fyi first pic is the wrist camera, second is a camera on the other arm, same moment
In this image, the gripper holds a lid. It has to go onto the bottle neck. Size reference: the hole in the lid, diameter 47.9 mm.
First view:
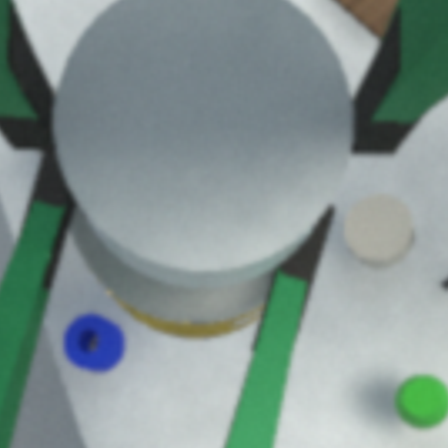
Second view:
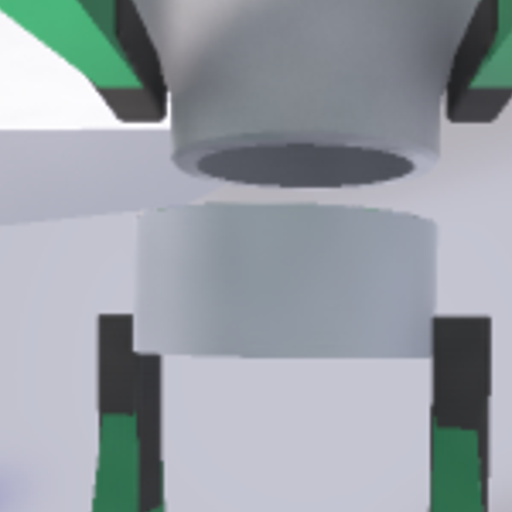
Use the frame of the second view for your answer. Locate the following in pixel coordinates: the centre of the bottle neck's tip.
(305,168)

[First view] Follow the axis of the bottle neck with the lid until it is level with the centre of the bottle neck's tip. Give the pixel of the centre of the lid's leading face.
(202,174)

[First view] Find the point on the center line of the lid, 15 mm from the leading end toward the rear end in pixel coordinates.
(203,134)

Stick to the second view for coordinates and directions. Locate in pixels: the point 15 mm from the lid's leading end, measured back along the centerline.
(284,313)

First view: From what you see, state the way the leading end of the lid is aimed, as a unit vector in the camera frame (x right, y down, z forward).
[-0.02, 0.02, 1.00]

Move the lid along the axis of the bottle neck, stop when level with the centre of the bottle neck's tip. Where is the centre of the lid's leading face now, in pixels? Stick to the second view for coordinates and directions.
(286,163)

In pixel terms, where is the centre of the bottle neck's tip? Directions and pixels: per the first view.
(194,150)

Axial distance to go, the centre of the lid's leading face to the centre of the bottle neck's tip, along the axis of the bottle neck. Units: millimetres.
10.4 mm

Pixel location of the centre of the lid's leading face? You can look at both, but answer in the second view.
(286,225)

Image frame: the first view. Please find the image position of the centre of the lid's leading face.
(202,159)

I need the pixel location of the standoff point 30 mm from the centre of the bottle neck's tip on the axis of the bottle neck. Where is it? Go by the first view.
(192,96)

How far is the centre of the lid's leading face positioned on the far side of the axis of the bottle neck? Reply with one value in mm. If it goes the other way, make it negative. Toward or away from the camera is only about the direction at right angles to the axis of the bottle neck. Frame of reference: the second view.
-4.3

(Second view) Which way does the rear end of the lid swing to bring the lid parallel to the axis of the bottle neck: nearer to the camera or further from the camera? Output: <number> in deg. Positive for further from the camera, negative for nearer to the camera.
-0.2
